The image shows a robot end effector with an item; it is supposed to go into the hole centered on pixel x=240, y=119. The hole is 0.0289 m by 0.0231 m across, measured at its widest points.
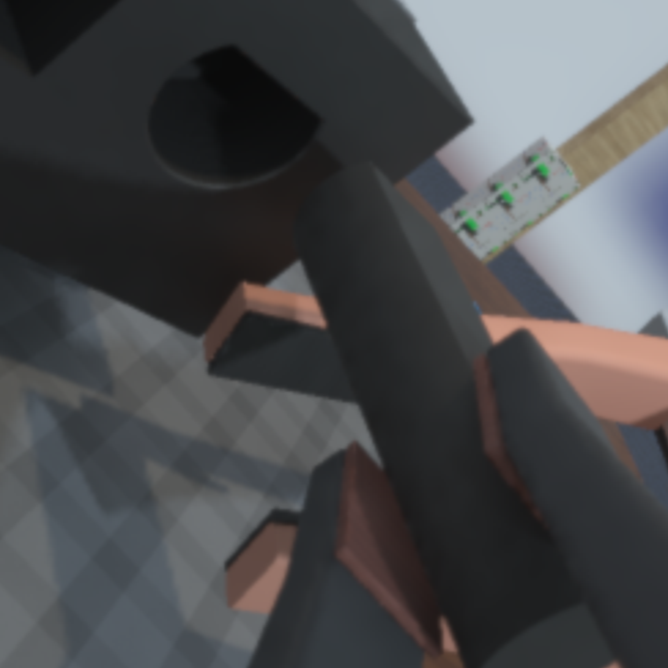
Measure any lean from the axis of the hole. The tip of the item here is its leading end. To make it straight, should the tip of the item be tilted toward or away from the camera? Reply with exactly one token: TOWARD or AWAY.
TOWARD

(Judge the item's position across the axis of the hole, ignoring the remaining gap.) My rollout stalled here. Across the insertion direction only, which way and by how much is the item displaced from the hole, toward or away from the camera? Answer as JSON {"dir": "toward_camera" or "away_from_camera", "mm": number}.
{"dir": "away_from_camera", "mm": 22.4}

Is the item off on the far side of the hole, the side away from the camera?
Yes

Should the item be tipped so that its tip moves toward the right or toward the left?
Its tip should move toward the left.

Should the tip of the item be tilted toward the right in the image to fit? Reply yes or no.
no

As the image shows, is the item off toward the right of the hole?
Yes

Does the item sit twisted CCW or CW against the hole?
It sits twisted 2.7° CW.

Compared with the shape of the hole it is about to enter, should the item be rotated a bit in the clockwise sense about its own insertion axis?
No
